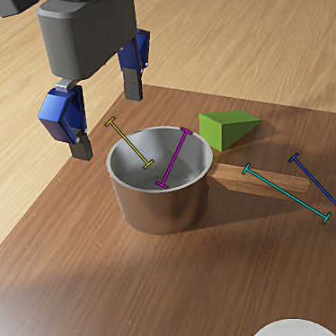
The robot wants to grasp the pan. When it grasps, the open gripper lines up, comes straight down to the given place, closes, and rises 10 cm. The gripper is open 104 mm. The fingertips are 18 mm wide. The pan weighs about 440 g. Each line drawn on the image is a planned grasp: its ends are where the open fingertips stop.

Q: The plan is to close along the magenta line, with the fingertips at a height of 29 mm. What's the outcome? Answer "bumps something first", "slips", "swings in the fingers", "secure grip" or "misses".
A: secure grip
